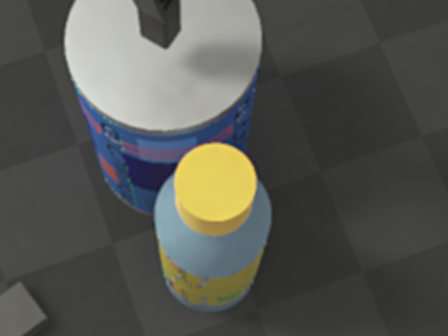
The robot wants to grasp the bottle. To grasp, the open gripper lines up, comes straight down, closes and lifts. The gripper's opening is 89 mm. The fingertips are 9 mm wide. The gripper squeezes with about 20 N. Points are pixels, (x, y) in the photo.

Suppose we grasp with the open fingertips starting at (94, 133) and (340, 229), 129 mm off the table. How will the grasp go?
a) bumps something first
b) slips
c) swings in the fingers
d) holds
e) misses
e
